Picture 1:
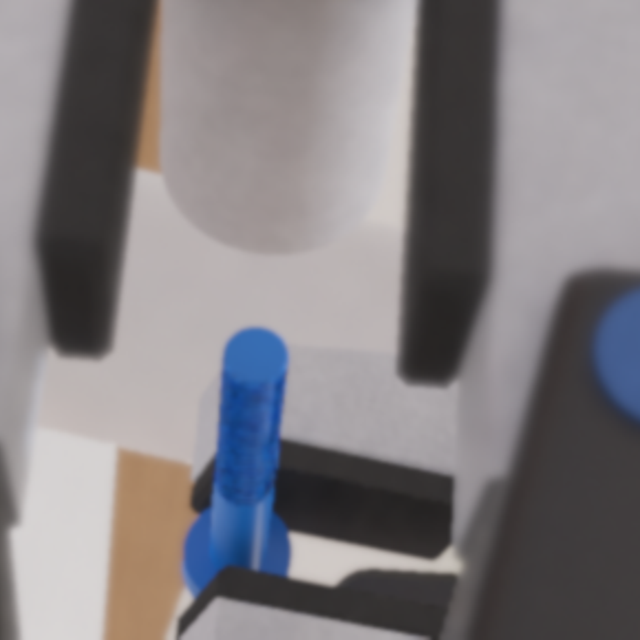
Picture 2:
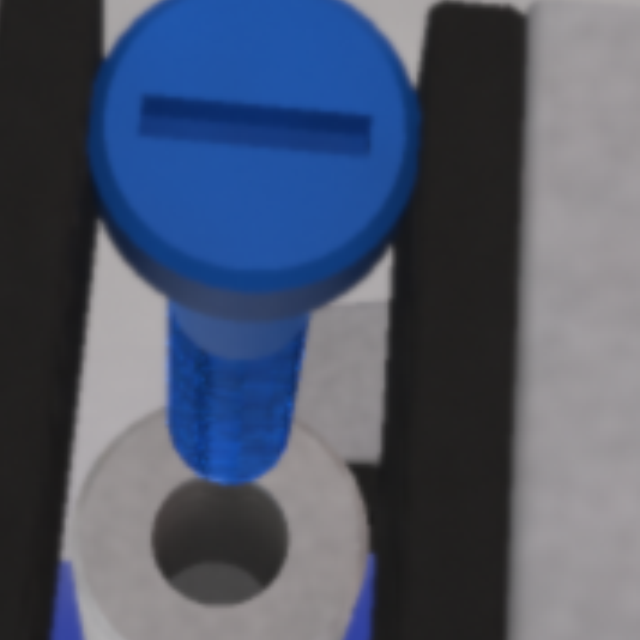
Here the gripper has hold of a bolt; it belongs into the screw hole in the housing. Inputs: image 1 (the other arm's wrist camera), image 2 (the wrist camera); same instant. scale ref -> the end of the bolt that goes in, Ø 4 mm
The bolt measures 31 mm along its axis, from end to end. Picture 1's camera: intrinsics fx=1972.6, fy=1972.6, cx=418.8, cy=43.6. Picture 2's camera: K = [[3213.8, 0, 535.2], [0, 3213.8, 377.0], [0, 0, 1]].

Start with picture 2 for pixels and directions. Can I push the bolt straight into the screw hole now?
Yes. It's lined up and straight, so push it straight in.
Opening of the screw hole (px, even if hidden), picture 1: (273, 162)
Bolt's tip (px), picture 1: (255, 354)
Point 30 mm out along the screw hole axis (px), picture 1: (248, 433)
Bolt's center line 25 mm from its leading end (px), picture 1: (239, 532)
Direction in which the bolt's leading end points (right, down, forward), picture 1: [0.11, -0.61, -0.79]
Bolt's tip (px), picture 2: (230, 425)
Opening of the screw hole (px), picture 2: (220, 538)
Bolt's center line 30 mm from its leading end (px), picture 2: (254, 142)
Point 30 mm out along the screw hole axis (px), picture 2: (236, 349)
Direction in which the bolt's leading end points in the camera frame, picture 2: [-0.11, 0.23, 0.97]
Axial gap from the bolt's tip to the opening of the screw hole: 19.9 mm
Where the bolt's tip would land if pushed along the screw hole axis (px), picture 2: (220, 538)
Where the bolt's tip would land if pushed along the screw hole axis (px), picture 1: (273, 162)
